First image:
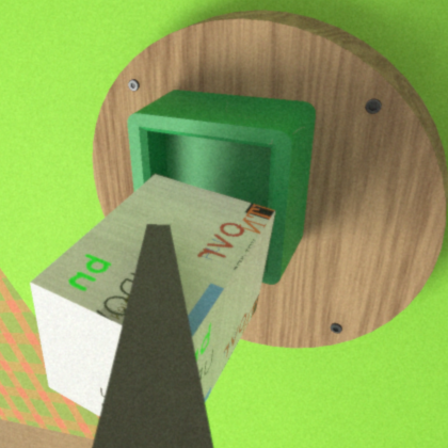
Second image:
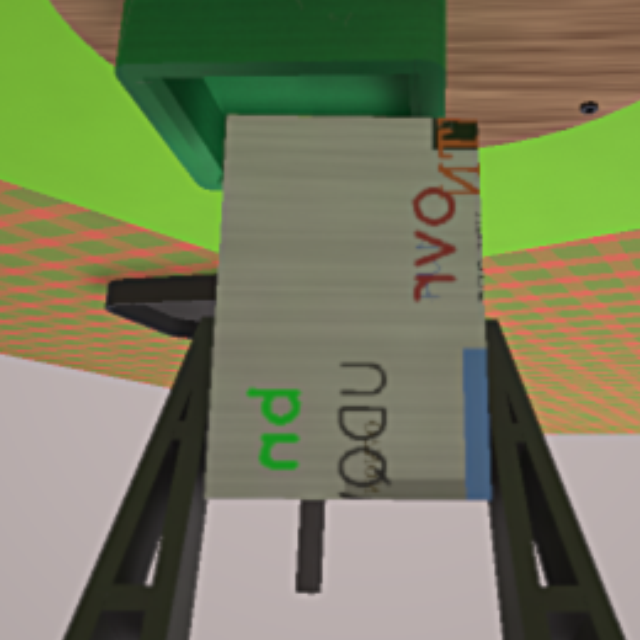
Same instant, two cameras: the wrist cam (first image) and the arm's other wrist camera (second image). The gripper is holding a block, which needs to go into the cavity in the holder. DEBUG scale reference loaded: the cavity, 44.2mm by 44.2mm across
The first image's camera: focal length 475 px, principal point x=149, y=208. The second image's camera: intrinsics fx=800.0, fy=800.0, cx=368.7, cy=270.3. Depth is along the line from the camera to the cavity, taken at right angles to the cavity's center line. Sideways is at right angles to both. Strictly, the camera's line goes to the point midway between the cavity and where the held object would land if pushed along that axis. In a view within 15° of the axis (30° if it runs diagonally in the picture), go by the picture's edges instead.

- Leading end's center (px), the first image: x=206, y=242
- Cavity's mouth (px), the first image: x=203, y=200
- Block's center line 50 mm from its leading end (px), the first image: x=127, y=343
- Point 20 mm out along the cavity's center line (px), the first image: x=176, y=228
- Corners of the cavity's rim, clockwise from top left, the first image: x=143, y=132, x=269, y=150, x=262, y=267, x=152, y=238
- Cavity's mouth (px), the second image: x=301, y=137
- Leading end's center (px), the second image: x=352, y=166
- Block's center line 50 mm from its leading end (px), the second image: x=349, y=433
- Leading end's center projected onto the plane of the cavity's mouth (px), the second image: x=354, y=125
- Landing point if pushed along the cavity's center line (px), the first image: x=216, y=230

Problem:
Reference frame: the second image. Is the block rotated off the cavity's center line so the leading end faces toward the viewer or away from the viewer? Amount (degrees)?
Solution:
0 degrees

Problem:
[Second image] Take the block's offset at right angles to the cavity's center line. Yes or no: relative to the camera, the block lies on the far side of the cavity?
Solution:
No

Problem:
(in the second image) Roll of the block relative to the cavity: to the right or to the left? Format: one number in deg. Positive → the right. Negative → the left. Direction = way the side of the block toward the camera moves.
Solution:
+6

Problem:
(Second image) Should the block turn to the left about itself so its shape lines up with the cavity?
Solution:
Yes

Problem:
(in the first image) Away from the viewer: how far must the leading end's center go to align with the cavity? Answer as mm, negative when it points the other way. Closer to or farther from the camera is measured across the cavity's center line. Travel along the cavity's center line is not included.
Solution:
-6.4

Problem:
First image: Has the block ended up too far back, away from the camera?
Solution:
Yes
